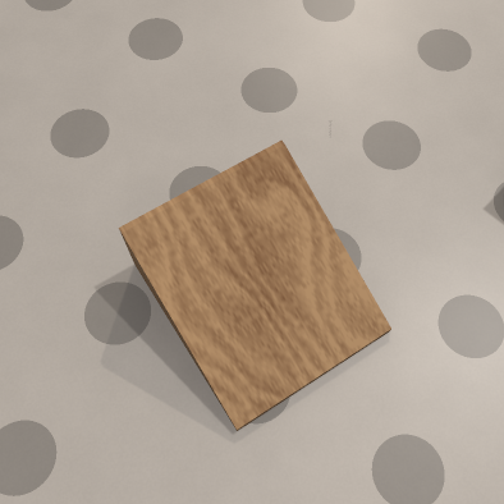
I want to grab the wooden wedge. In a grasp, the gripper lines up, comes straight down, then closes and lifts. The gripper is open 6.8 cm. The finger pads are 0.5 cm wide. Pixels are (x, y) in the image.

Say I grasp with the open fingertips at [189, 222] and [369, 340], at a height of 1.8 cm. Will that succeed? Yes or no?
No
